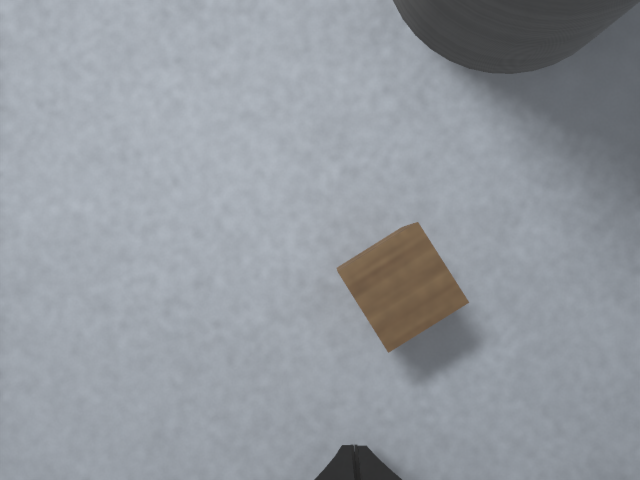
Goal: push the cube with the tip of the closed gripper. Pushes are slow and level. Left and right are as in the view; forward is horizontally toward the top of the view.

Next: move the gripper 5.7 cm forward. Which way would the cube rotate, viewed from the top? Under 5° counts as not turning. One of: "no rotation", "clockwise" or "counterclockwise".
clockwise
